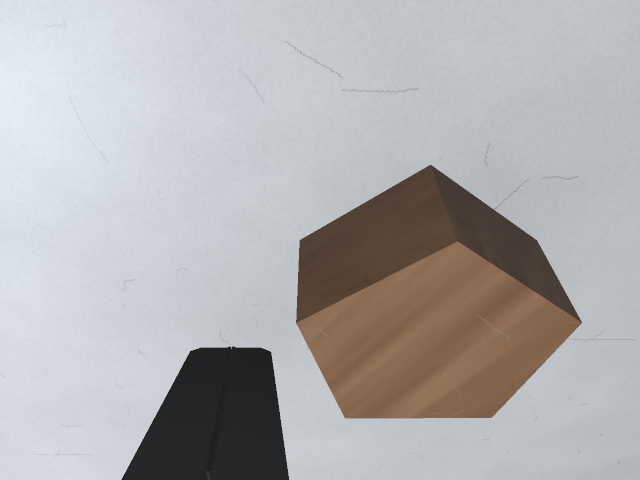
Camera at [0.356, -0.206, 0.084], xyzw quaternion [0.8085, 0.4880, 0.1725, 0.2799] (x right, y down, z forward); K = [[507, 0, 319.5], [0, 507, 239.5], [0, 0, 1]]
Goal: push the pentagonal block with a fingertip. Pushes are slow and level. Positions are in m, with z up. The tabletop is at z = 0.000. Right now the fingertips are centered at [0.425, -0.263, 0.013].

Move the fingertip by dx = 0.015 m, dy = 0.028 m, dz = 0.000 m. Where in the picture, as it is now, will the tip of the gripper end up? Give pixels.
[378, 352]

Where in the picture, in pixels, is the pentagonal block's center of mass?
[422, 307]

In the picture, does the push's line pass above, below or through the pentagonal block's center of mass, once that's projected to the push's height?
Below it

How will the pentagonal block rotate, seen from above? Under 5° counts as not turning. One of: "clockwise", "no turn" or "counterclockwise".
counterclockwise
